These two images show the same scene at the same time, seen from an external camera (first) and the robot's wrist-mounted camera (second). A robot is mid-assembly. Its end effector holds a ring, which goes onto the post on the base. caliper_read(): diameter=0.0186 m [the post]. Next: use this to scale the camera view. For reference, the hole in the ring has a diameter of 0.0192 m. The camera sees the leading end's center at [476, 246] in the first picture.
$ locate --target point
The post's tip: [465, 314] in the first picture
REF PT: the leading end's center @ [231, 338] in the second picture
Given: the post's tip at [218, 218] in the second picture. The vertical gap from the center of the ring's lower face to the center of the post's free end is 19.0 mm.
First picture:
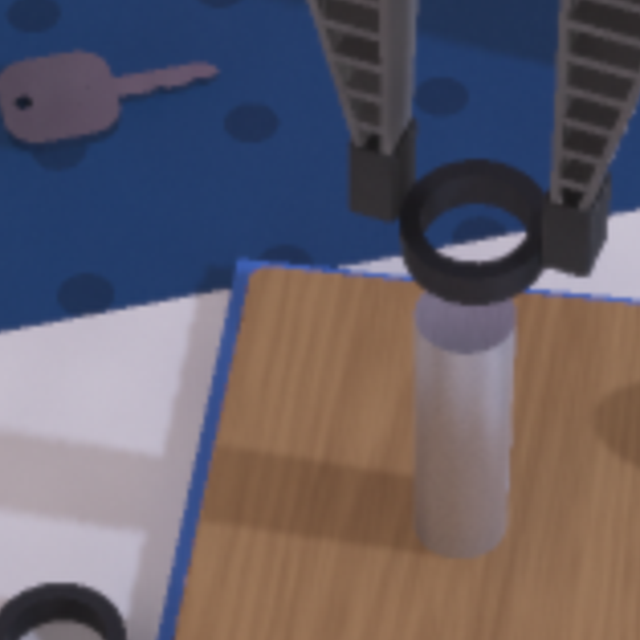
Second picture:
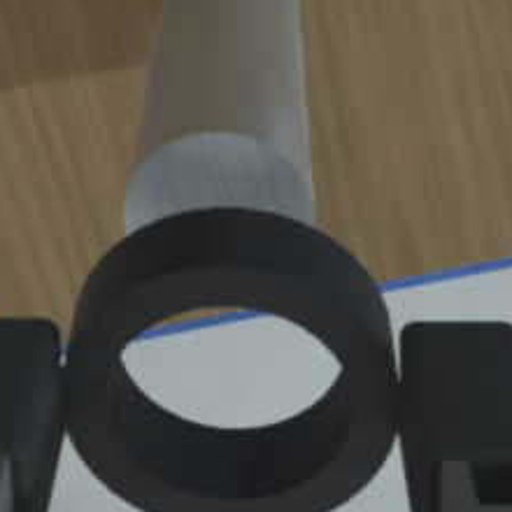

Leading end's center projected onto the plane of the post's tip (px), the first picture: [473, 317]
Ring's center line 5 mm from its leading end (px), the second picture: [229, 380]
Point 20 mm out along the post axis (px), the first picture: [467, 240]
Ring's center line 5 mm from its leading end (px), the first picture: [475, 228]
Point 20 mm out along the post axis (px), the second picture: [210, 345]
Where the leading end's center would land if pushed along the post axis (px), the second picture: [235, 219]

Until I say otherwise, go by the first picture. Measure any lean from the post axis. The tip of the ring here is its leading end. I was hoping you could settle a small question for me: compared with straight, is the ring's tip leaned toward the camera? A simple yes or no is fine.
No

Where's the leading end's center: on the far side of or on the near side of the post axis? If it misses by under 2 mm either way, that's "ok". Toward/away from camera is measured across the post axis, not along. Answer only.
ok

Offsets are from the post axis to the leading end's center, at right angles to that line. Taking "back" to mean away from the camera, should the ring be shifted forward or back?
back
